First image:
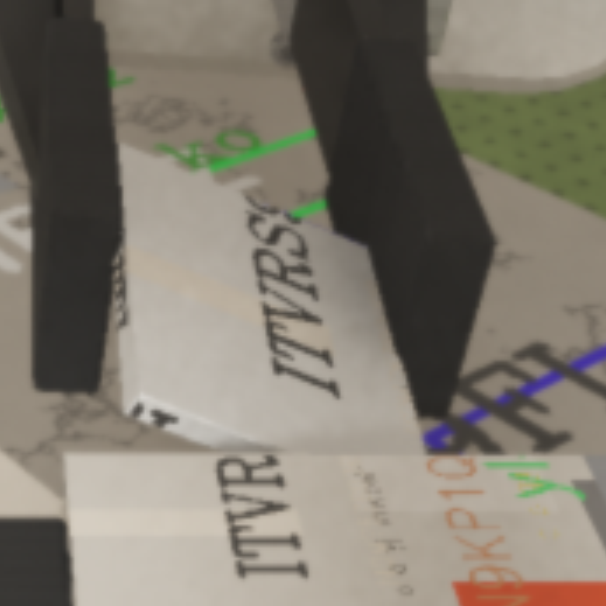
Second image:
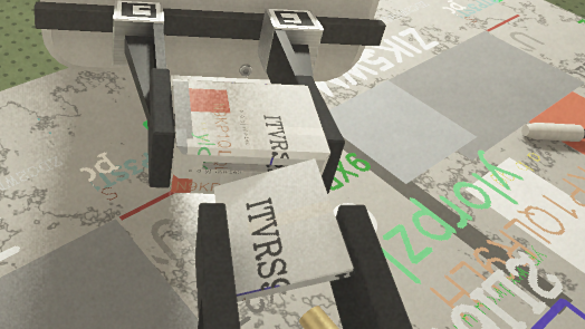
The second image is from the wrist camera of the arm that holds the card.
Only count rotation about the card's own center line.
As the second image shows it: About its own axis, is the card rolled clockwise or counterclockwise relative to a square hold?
Counterclockwise
